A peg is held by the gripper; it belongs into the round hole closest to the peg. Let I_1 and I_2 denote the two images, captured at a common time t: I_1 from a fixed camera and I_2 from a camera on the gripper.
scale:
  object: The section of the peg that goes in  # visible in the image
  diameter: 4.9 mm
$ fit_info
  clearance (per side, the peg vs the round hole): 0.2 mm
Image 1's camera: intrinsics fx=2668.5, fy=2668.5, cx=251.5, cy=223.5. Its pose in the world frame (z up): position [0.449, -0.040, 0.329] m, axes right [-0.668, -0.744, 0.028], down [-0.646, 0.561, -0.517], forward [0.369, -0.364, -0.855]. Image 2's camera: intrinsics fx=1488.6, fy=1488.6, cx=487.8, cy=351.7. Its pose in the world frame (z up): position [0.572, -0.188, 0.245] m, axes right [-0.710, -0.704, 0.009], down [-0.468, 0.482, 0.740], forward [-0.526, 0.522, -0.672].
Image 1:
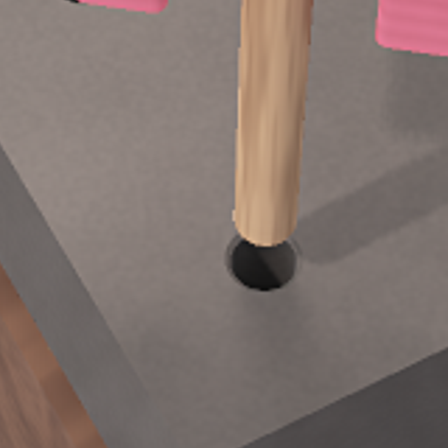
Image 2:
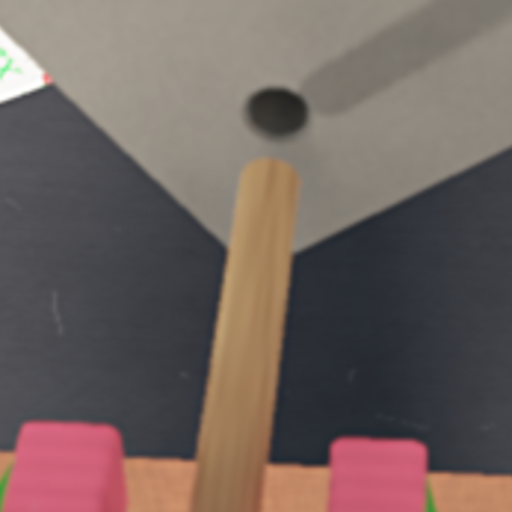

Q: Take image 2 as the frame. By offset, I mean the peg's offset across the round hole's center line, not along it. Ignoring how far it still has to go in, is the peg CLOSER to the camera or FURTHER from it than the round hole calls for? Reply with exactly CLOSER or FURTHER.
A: FURTHER

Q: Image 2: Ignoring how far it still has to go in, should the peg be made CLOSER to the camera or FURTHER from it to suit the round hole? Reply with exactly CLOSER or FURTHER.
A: CLOSER

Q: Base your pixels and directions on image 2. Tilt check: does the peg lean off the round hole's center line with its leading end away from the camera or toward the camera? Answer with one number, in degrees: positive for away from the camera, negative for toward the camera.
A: -1

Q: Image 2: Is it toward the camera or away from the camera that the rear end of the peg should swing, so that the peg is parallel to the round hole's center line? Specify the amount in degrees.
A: 1° toward

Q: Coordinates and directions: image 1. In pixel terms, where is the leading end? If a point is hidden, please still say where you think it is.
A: [265, 218]

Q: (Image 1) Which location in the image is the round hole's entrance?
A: [263, 259]

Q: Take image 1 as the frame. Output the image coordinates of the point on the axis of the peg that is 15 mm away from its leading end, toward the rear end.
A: [271, 114]

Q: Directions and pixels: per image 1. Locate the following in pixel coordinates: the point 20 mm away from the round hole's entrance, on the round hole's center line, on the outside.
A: [272, 123]

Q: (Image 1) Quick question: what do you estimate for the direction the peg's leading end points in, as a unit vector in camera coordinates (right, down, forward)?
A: [-0.02, 0.51, 0.86]

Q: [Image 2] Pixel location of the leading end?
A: [270, 180]

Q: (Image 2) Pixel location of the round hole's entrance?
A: [278, 114]

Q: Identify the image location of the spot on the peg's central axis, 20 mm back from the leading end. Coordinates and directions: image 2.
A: [246, 358]

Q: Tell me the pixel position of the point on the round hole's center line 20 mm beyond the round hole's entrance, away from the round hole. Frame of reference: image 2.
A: [256, 276]

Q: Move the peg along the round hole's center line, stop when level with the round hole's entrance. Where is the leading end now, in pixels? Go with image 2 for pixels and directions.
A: [278, 122]

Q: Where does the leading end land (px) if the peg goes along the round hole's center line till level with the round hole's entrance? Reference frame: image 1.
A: [262, 268]
